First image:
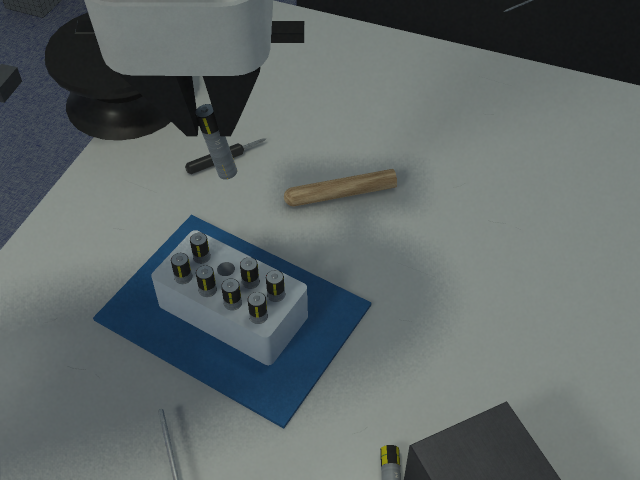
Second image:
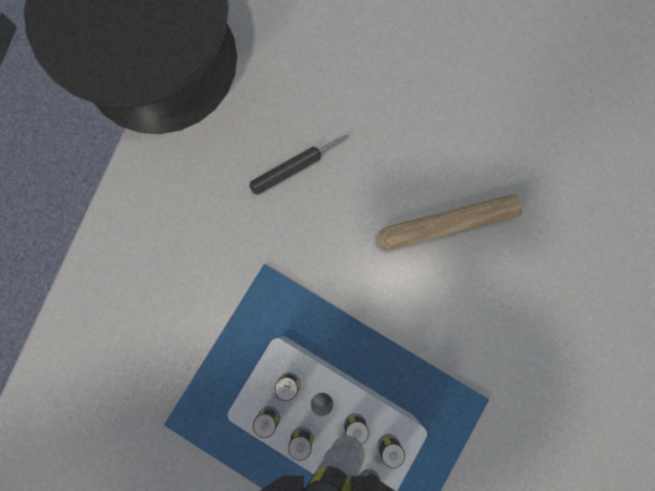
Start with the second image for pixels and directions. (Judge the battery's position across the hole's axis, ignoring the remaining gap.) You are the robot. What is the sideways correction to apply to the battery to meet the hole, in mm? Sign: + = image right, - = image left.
-9 mm
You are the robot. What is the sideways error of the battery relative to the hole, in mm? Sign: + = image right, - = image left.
+9 mm
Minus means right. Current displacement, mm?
-9 mm
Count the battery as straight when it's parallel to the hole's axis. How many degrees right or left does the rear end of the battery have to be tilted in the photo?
10° right.
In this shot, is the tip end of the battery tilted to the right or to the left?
It's tilted to the right.
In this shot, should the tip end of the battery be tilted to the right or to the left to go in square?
It should be tilted to the left.
